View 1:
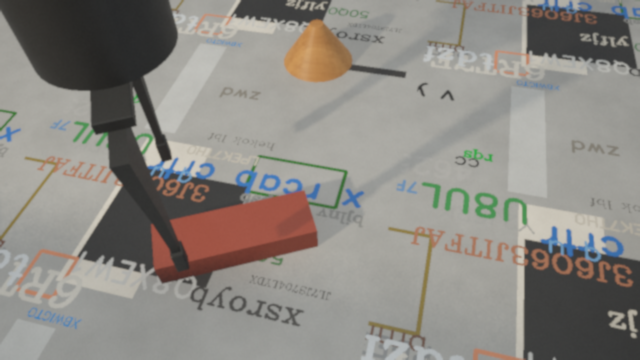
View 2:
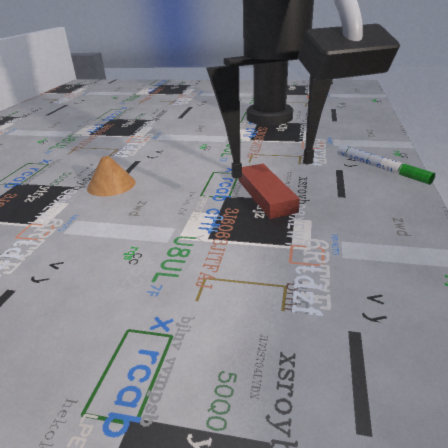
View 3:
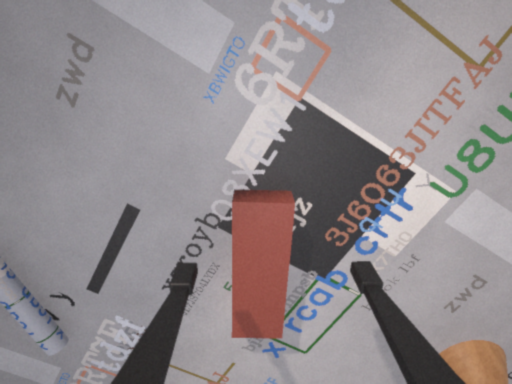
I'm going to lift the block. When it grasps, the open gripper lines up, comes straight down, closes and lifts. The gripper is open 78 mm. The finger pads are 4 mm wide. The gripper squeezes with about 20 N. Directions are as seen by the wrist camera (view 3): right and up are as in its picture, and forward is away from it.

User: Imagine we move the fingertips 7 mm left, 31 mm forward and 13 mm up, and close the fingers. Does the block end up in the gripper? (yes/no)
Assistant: yes

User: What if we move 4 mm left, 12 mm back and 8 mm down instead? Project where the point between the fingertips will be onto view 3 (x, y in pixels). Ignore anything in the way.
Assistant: [267, 290]

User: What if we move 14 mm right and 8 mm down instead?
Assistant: [302, 281]
